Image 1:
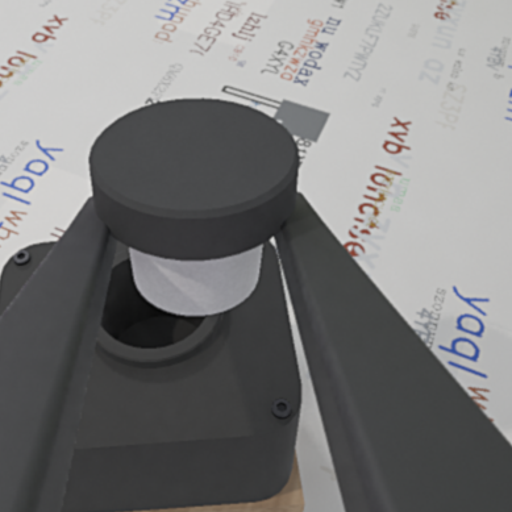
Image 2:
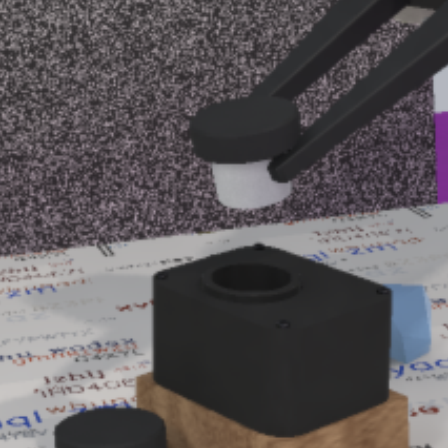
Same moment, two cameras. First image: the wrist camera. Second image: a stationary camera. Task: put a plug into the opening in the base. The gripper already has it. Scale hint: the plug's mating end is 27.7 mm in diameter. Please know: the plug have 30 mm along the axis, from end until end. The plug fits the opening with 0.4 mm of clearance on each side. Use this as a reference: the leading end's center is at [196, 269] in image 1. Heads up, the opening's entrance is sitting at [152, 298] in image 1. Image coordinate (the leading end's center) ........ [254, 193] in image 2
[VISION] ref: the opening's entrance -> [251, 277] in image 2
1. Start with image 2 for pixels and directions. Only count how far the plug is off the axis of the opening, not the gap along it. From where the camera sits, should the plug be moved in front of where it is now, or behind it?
in front
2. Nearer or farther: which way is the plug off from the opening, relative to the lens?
Farther
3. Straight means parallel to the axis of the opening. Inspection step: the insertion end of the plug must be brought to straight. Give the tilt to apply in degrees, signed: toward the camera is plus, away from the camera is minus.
5°
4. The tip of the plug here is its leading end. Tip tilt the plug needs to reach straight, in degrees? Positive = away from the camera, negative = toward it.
-5°
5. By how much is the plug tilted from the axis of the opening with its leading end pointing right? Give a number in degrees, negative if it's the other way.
8
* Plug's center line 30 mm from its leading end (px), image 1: [193, 149]
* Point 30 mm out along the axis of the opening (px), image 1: [140, 217]
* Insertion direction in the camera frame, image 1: [0.06, 0.67, 0.74]
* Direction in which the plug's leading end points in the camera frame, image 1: [0.03, 0.78, 0.62]
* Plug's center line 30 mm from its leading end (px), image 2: [243, 115]
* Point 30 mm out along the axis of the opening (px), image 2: [252, 195]
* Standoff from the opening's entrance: 26 mm
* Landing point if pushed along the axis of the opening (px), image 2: [254, 262]
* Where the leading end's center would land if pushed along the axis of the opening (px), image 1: [200, 336]
